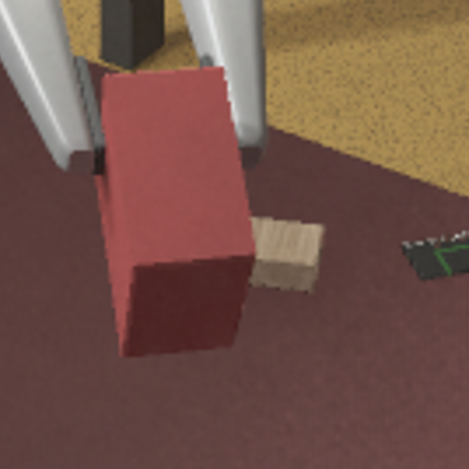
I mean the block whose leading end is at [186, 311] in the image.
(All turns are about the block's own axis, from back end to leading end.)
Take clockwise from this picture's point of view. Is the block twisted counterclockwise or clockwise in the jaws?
counterclockwise
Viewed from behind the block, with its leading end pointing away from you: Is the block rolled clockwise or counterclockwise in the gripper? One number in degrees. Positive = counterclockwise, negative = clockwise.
-6.8
